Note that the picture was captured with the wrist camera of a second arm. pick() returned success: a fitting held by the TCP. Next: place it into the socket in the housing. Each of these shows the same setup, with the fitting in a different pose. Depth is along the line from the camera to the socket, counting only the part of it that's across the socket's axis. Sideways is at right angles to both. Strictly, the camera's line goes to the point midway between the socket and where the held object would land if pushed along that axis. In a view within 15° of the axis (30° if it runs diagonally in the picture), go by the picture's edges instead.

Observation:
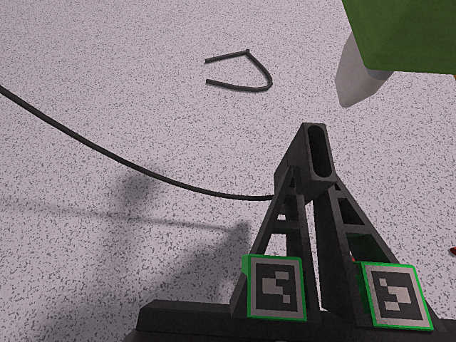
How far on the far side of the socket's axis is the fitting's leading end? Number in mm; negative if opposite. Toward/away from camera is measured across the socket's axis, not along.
+8

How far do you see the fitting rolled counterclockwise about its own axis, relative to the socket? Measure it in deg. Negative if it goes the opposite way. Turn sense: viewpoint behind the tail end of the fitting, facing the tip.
-2

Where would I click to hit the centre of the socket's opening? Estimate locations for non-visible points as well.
[318, 149]

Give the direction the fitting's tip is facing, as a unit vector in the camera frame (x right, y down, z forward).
[0.00, 0.44, 0.90]

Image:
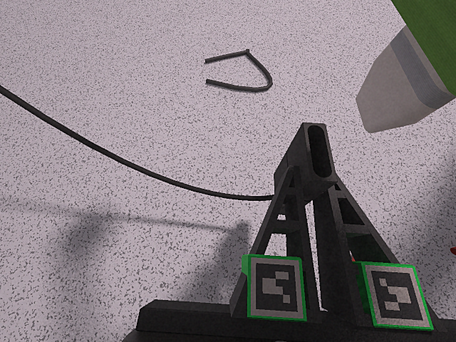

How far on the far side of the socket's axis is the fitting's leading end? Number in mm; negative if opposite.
0

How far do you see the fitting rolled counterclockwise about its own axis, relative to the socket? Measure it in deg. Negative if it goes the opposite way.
-2

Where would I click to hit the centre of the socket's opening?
[318, 149]

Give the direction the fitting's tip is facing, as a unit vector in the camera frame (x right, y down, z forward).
[-0.16, 0.44, 0.88]

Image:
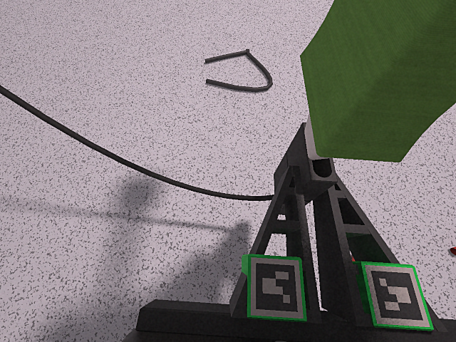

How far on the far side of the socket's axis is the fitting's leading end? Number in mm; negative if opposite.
-4

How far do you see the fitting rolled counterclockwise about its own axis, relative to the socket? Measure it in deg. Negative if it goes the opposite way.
0

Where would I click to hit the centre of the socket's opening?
[318, 149]

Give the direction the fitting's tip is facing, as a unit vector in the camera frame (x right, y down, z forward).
[-0.04, 0.44, 0.90]
